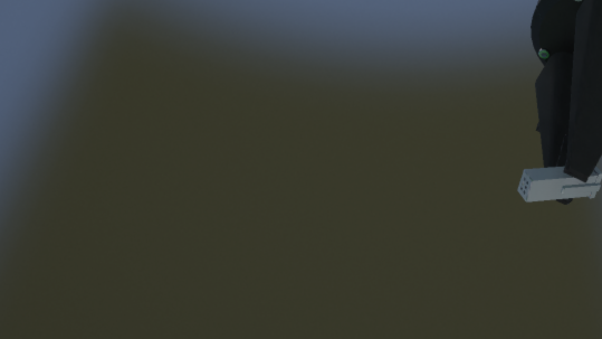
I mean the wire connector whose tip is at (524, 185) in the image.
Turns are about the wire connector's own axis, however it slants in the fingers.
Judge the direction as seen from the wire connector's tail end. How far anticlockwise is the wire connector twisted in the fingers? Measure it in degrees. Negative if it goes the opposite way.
-18
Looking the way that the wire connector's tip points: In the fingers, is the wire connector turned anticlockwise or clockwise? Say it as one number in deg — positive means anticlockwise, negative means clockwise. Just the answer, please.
-18
